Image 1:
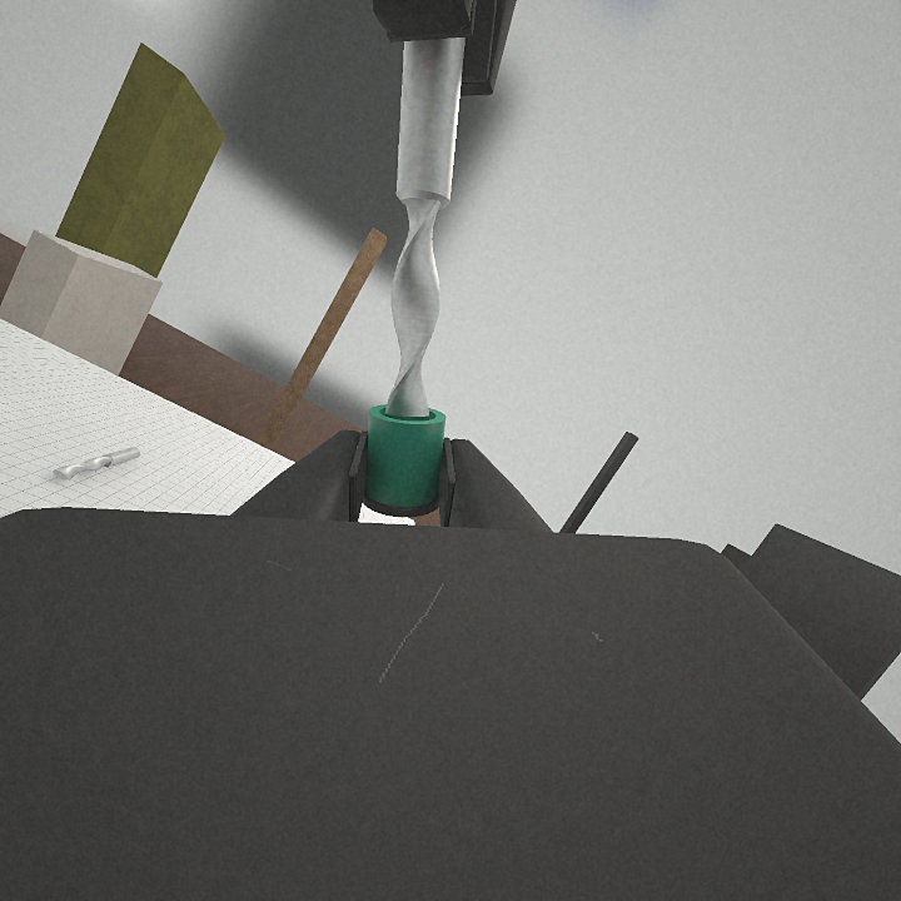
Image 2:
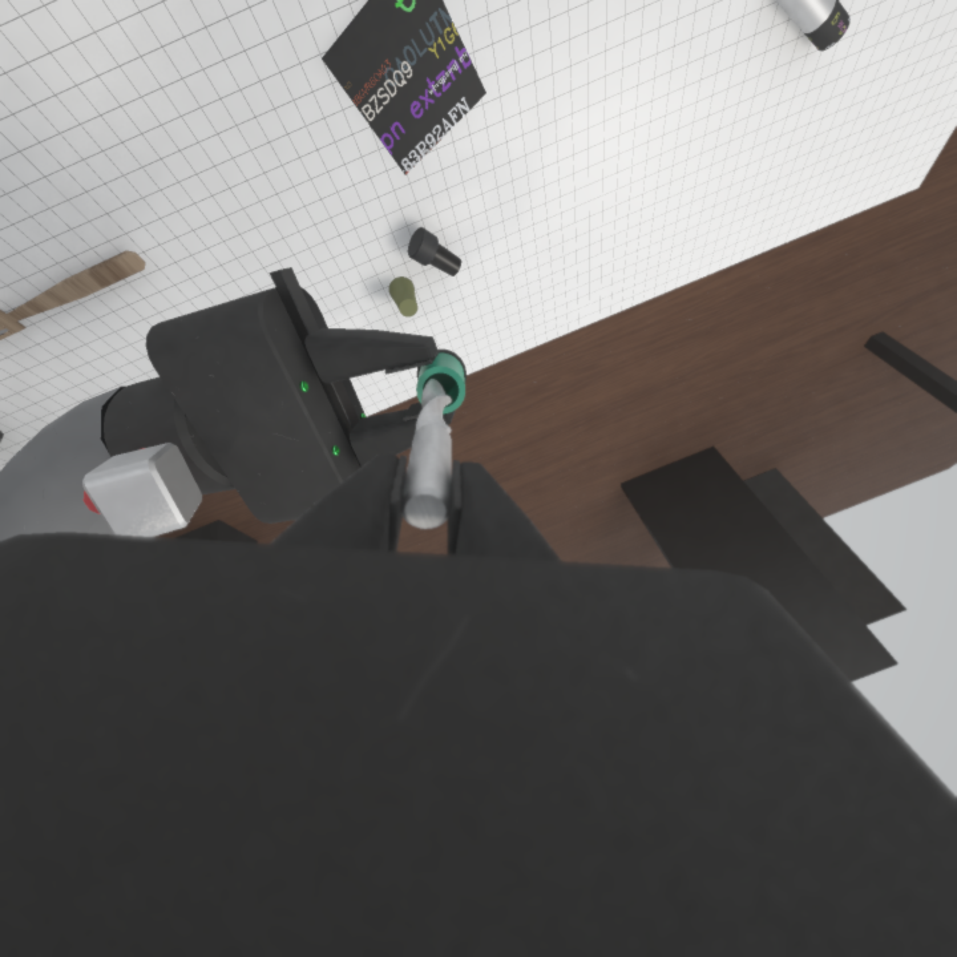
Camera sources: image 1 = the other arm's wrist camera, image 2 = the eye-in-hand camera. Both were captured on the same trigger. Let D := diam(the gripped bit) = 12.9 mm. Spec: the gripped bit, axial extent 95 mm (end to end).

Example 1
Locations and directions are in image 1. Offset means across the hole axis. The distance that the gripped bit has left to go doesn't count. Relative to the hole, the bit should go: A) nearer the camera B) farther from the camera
B
